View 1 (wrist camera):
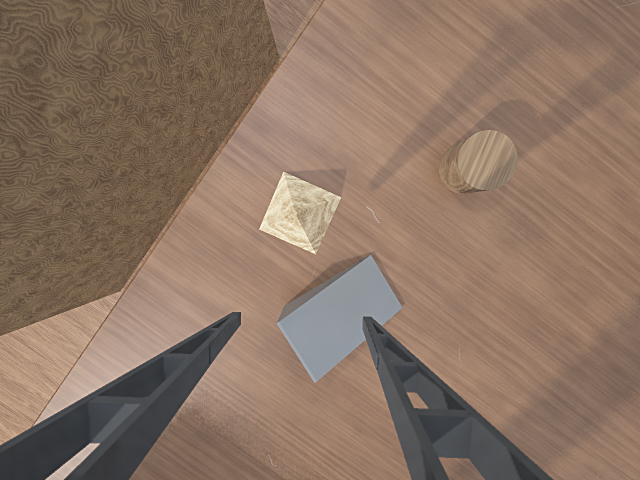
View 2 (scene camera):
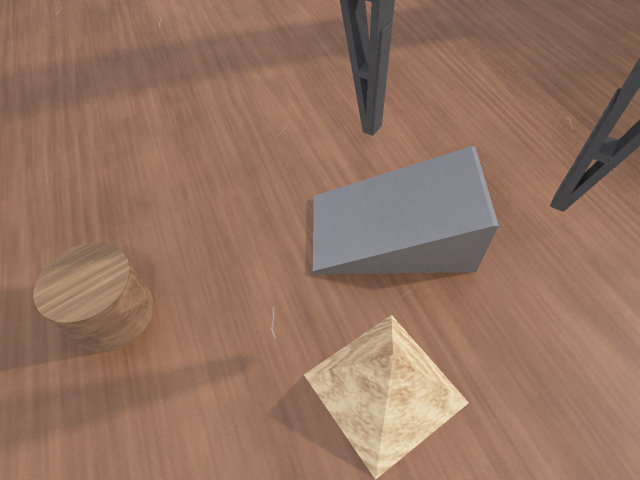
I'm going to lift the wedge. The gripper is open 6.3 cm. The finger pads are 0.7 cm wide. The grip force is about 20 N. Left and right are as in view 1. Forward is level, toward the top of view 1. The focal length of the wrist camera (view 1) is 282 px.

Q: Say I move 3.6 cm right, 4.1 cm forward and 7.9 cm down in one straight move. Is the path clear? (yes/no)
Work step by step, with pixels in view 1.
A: Path of the gripper's tip: (301, 320) to (355, 231)
Height above the table: 8.0 cm to 0.0 cm
After 7.9 cm, a finger hits the wooden pyramid at (305, 237).
Answer: no

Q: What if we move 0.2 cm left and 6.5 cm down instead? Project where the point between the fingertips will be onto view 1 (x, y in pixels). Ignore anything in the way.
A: (305, 287)
